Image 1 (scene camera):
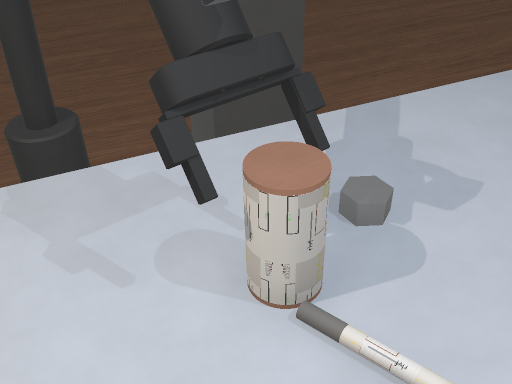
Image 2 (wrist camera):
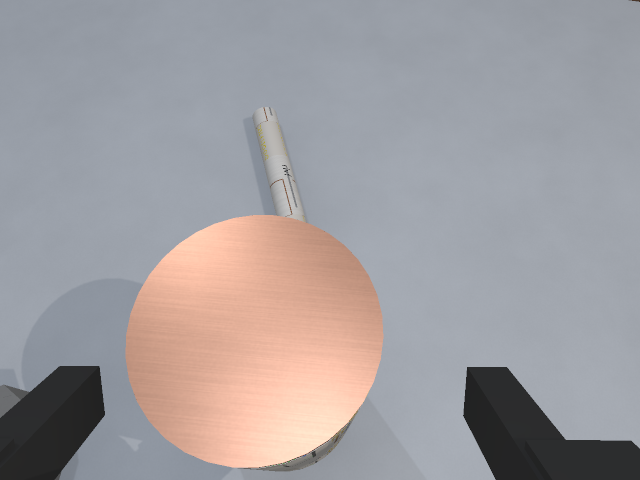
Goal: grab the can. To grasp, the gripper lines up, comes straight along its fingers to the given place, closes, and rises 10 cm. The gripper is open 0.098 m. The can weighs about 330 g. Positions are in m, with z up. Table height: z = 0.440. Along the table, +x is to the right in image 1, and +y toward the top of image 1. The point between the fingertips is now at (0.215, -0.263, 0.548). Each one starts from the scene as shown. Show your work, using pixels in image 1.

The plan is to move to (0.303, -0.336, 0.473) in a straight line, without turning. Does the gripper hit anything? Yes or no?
Path of the gripper's tip: (268, 174) to (389, 313)
Height above the table: 0.108 m to 0.033 m
After 0.048 m, the body of the gripper hits the can at (257, 147).
Answer: Yes

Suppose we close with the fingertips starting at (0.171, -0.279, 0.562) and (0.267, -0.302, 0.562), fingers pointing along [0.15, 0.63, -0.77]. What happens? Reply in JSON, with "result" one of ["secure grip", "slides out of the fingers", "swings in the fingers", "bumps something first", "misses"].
Open fingertips: (208, 172) and (343, 189)
Their height above the table: 0.122 m
Way in: clear.
The fingers overlap it by 0.006 m from their tips.
They meet a corner or a slope.
That's too steep for friction to hold.
Answer: {"result": "slides out of the fingers"}
